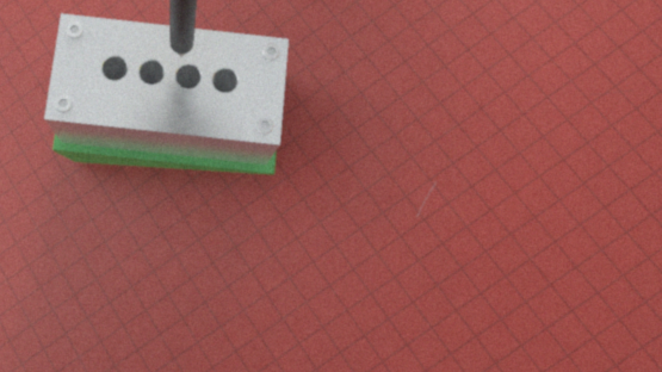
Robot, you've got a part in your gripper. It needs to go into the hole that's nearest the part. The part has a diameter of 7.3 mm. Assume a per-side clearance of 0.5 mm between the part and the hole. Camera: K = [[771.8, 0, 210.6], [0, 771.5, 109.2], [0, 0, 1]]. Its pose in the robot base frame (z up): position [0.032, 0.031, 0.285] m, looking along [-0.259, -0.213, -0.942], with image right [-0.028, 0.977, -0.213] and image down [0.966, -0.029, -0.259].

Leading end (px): [181, 56]
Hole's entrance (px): [188, 76]
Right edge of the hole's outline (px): [201, 76]
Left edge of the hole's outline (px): [175, 75]
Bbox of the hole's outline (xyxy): [175, 64, 201, 88]
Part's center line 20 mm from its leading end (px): [182, 33]
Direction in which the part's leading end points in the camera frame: [-0.05, 0.26, 0.96]
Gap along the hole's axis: 12 mm
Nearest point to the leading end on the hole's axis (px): [189, 65]
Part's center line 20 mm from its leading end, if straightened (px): [181, 35]
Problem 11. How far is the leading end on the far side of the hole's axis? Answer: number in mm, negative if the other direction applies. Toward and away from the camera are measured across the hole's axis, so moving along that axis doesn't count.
3
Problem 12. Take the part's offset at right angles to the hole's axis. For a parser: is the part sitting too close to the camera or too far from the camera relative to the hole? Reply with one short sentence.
It is too far from the camera.
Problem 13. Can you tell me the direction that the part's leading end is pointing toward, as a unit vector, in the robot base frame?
[0.01, -0.26, -0.97]
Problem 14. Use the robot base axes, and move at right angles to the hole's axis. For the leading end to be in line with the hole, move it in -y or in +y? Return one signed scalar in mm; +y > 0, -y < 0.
2
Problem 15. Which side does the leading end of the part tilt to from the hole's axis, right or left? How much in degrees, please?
0°
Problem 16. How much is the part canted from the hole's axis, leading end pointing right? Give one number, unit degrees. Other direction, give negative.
0
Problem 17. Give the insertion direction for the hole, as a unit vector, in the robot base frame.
[-0.02, -0.26, -0.97]
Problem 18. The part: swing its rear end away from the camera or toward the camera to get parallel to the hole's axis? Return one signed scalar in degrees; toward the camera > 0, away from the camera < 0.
1
